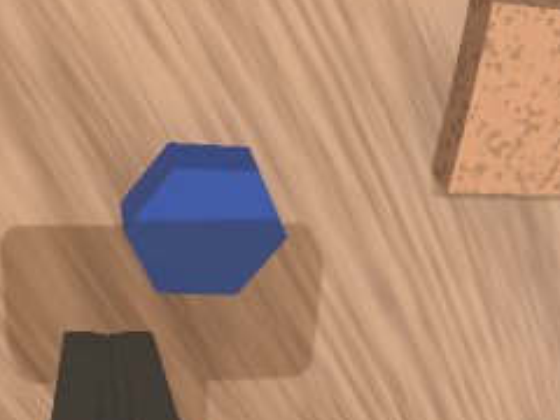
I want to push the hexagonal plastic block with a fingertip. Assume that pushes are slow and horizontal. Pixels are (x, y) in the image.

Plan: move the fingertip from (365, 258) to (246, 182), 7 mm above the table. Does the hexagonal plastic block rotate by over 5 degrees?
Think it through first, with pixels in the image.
In the image, it goes mostly left.
The center of mass is at (203, 220).
The push's line passes above the center of mass.
Pushing left, above the center of mass, turns it counterclockwise.
Answer: Yes.
